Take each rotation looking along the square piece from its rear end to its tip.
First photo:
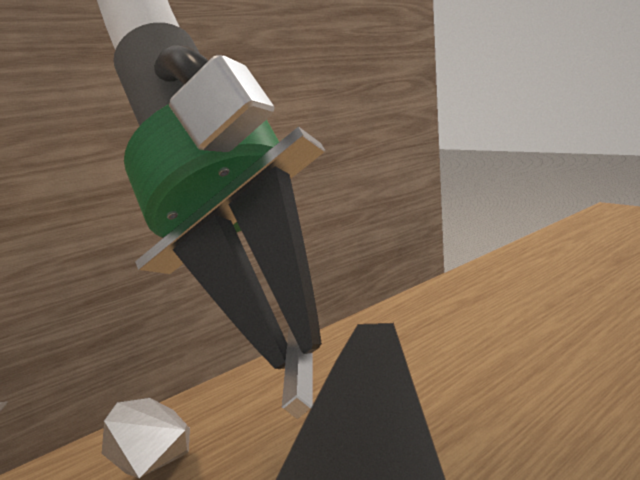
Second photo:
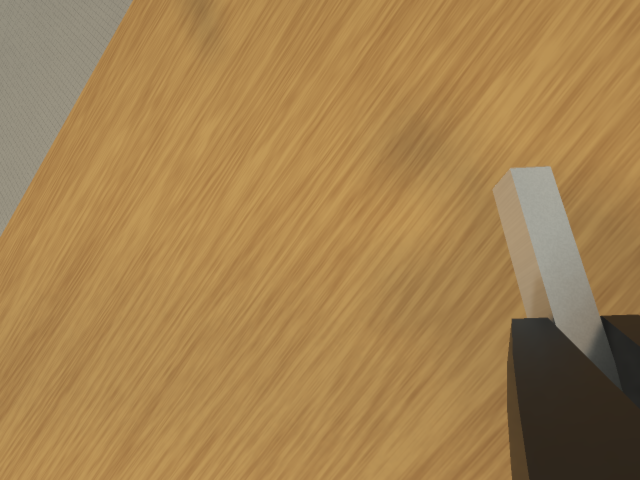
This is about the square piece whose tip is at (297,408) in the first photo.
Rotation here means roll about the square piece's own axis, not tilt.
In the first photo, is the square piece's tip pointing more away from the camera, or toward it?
toward
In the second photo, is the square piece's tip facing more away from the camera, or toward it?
away
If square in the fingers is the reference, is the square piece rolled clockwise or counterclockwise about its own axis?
clockwise
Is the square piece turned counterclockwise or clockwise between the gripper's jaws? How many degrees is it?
clockwise, 6 degrees
